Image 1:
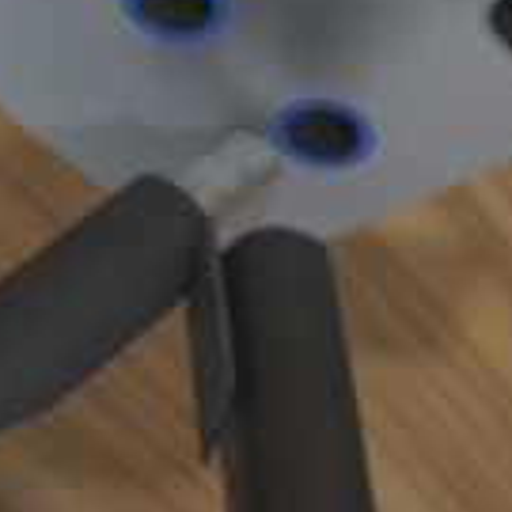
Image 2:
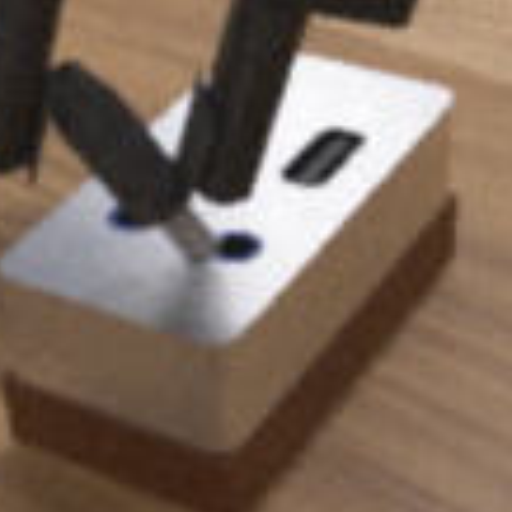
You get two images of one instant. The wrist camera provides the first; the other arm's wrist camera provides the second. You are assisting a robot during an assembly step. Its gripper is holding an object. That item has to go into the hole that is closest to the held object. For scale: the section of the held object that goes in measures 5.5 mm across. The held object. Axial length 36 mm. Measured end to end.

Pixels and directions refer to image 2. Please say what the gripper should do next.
Tilt the object's rear end 30 degrees to the right and 2 degrees further from the camera, pivoting on its tip. Move the object 4.2 mm to the right and 3.1 mm further from the camera. Then push it straight in.
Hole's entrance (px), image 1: (323, 134)
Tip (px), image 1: (261, 153)
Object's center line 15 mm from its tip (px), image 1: (137, 255)
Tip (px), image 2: (206, 254)
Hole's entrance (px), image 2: (235, 246)
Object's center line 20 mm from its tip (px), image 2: (126, 158)
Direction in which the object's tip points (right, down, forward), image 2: [0.57, 0.63, 0.53]
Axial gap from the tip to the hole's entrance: 1.1 mm
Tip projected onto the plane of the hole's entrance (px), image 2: (207, 260)
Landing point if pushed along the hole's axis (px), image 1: (264, 143)
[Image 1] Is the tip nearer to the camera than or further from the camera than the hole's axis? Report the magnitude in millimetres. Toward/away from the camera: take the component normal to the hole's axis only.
2.4 mm further
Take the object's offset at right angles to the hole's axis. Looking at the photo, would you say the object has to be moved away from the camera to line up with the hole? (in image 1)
No
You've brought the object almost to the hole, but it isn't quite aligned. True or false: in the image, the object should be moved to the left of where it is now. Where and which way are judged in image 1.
False
